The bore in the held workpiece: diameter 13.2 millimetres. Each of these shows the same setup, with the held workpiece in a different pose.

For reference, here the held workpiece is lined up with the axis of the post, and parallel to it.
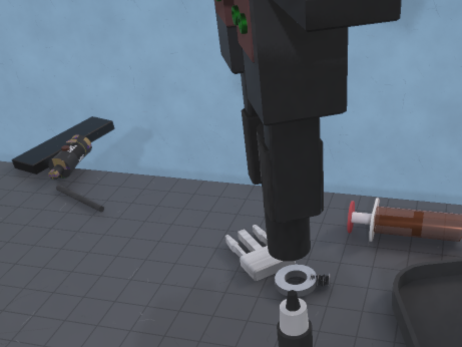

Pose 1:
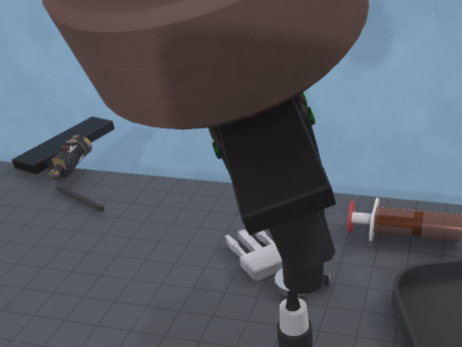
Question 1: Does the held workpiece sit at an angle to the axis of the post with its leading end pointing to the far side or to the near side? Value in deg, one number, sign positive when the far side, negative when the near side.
3

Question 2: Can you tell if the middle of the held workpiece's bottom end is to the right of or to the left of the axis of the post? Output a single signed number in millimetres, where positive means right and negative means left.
5.0

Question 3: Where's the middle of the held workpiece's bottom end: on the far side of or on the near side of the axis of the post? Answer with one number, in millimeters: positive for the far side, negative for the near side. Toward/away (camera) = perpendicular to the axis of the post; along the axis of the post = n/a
0.3

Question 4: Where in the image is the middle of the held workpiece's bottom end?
(303, 280)

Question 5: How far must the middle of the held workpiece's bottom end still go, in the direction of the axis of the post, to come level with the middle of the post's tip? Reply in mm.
6.1 mm

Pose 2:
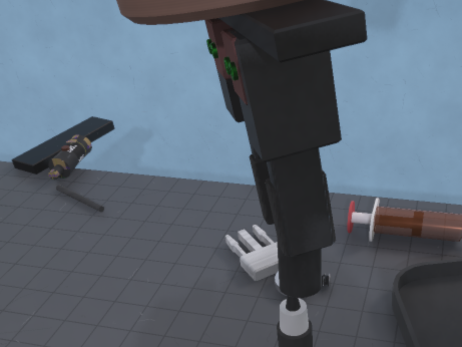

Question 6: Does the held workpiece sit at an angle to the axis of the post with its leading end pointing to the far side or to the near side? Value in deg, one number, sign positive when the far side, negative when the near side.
-9

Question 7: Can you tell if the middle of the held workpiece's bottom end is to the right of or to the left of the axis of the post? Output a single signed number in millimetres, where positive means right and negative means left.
3.4

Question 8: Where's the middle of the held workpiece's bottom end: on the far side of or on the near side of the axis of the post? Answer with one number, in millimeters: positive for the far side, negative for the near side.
-7.9

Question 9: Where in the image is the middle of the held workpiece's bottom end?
(300, 286)

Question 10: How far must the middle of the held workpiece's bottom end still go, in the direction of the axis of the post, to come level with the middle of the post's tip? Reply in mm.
9.7 mm

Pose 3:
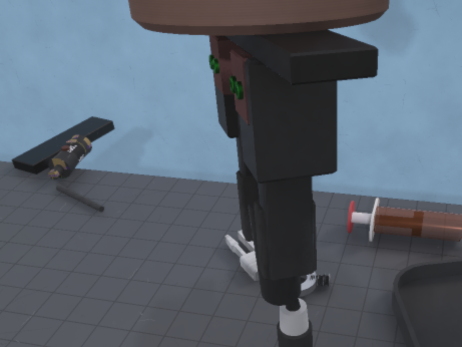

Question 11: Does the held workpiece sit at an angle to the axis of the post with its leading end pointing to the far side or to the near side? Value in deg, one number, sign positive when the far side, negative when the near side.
9

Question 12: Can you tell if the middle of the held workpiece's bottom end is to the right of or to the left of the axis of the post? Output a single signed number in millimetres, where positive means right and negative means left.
-4.4

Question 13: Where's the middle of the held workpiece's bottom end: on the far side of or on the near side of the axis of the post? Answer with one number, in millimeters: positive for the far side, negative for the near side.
-1.0

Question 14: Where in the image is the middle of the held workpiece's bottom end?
(281, 290)

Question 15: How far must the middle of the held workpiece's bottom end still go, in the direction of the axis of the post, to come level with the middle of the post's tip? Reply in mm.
2.6 mm

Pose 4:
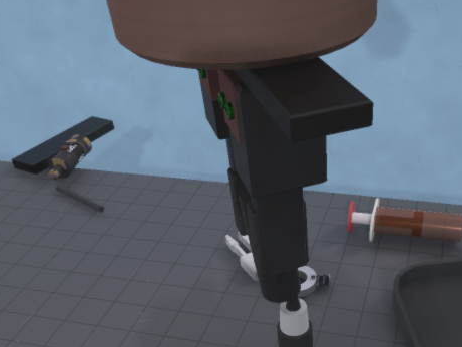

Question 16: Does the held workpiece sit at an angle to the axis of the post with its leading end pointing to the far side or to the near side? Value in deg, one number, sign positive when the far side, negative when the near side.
3

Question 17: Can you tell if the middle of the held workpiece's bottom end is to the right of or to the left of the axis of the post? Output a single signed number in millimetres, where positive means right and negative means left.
-4.5

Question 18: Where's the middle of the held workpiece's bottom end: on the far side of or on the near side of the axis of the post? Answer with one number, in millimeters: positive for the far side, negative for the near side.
1.9

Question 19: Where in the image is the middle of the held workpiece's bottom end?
(281, 288)

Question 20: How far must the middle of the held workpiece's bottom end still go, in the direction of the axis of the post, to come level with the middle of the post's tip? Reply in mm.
0.9 mm

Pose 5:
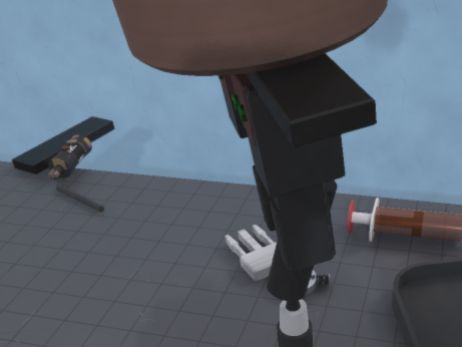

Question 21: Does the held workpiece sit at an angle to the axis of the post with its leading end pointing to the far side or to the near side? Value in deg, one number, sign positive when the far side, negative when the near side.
-4

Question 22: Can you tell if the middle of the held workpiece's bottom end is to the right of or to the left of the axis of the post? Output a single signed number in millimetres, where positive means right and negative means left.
-2.4

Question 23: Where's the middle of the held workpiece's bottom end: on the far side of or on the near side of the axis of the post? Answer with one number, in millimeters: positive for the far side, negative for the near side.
-0.6

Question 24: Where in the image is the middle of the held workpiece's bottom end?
(286, 289)

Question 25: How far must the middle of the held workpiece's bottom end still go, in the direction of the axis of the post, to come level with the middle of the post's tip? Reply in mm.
2.7 mm

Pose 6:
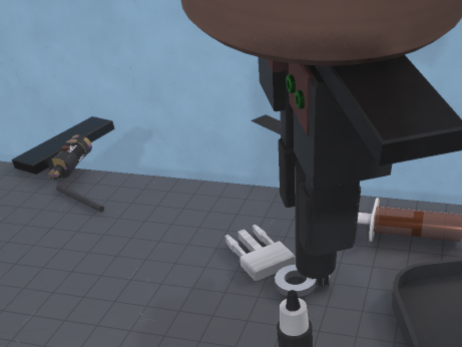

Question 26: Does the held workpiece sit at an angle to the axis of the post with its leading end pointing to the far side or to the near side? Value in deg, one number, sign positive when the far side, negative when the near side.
9

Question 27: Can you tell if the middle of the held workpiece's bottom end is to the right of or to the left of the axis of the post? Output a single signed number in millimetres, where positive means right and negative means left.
10.1

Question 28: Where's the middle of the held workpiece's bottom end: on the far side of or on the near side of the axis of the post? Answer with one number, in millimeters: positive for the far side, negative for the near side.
5.0

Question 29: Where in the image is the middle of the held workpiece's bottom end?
(315, 264)

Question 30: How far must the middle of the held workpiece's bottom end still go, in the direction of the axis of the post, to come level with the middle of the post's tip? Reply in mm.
10.5 mm

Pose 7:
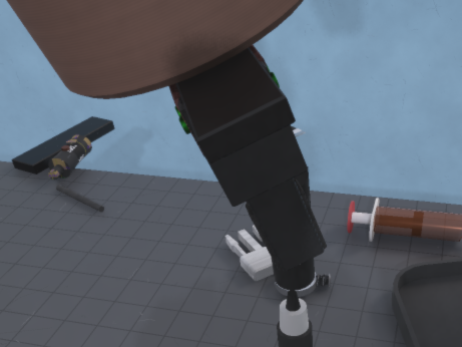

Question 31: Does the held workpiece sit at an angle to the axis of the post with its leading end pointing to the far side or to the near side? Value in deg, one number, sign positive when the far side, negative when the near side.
8

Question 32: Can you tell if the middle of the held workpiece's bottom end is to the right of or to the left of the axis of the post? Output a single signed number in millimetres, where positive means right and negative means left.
1.4

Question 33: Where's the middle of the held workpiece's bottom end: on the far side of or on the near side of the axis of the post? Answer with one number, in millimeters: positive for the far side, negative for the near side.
0.7

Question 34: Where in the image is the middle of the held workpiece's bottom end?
(294, 275)

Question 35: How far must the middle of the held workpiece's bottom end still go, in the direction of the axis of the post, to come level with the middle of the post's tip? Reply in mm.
8.5 mm
